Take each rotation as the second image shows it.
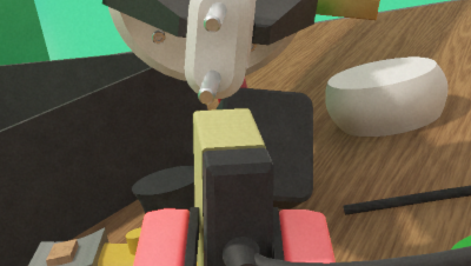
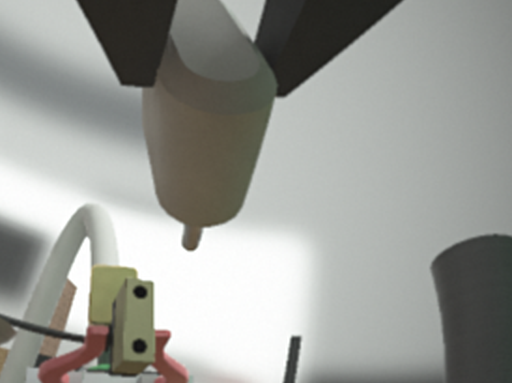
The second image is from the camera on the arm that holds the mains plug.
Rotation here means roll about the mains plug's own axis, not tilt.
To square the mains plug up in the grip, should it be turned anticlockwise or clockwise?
Anticlockwise
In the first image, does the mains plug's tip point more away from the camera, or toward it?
Toward
